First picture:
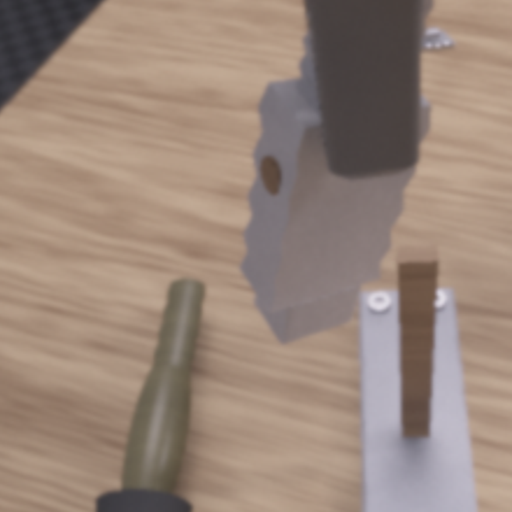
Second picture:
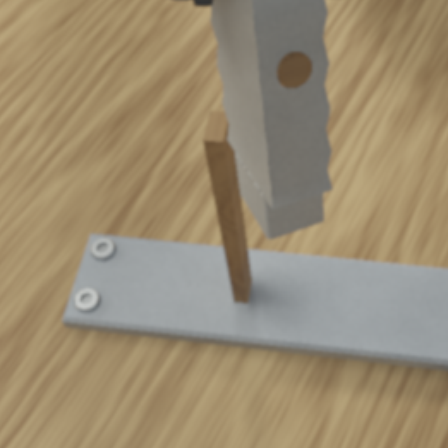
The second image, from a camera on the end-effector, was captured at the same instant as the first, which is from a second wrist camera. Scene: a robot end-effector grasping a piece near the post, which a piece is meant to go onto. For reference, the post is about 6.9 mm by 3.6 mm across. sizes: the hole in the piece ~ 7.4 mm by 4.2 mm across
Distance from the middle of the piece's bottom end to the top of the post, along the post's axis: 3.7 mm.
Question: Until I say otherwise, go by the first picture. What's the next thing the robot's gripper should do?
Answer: Swing the piece's top 15° to the left and 4° toward the viewer, pivoting on its lower end. Twist it 31° clockwise, as seen from its top. Move the piece 19 mm to the right and 13 mm away from the viewer. Then slide it straight on.
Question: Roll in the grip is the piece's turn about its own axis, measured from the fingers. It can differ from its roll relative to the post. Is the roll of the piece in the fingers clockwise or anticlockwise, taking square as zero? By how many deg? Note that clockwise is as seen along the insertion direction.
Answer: 24° anticlockwise
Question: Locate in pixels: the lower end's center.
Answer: [302, 312]
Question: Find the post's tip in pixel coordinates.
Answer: [417, 253]
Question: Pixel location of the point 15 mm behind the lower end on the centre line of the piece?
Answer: [318, 241]
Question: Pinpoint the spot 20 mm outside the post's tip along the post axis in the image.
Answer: [418, 162]
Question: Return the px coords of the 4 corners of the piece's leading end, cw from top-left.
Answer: [252, 301], [322, 280], [352, 322], [281, 346]
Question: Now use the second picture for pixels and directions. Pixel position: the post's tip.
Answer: [216, 126]
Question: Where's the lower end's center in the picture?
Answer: [281, 207]
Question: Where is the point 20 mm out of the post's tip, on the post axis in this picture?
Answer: [202, 40]
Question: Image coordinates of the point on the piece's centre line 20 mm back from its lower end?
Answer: [271, 97]
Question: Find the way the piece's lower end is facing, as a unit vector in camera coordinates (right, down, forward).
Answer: [0.07, 0.76, 0.64]
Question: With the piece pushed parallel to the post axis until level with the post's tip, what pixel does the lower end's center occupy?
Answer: [282, 220]
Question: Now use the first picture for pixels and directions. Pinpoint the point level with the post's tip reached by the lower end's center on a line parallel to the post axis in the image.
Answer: [305, 326]
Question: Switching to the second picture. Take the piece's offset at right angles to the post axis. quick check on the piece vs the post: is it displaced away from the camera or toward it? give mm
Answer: toward the camera, 21 mm
